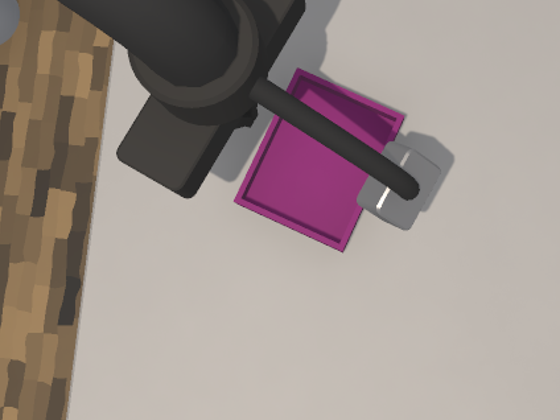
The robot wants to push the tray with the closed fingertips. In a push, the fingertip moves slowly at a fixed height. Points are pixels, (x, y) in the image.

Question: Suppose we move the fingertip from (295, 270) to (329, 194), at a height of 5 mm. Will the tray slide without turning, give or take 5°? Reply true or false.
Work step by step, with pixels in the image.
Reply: In the image, it goes mostly up.
The center of mass is at (320, 160).
The push's line passes right of the center of mass.
Pushing up, right of the center of mass, turns it counterclockwise.
Answer: false
